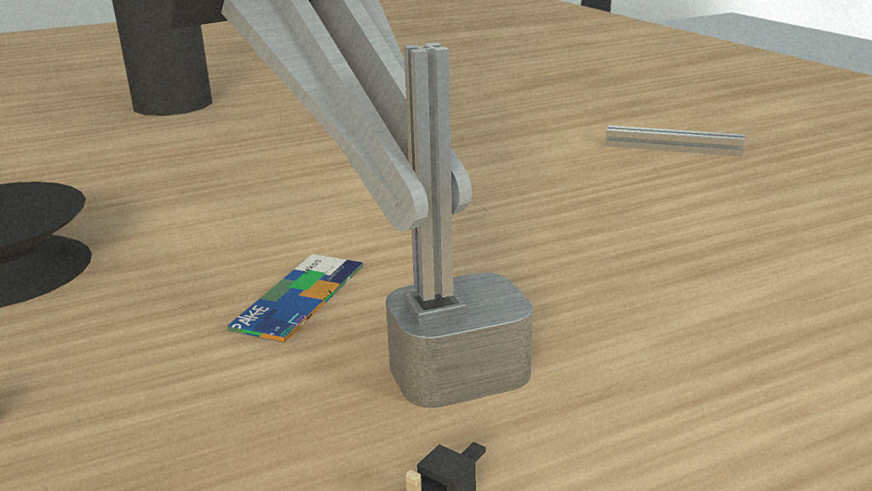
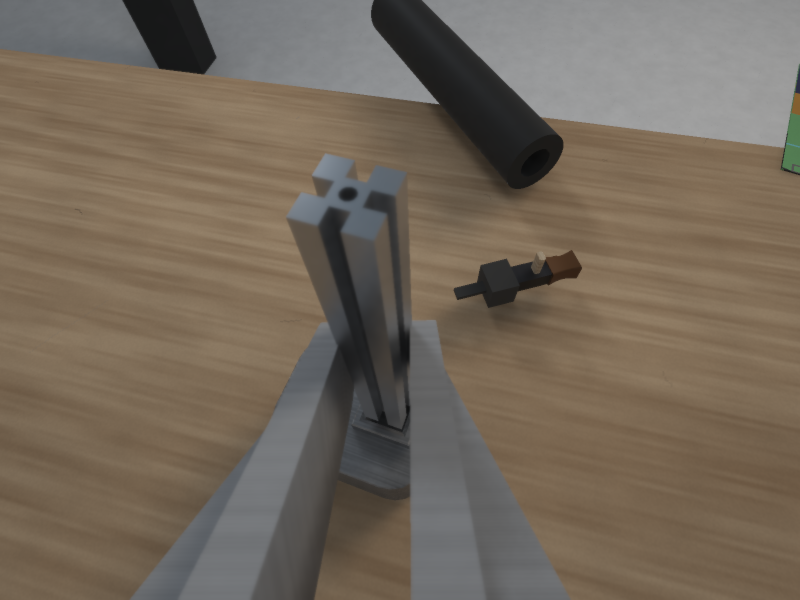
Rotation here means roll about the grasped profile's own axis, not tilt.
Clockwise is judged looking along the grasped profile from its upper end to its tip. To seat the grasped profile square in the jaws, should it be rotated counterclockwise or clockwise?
counterclockwise

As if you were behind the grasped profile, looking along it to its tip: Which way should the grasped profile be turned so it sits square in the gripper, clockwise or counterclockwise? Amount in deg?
counterclockwise, 20°

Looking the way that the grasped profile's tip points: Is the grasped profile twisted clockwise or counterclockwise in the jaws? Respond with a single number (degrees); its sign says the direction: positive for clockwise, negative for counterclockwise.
+20
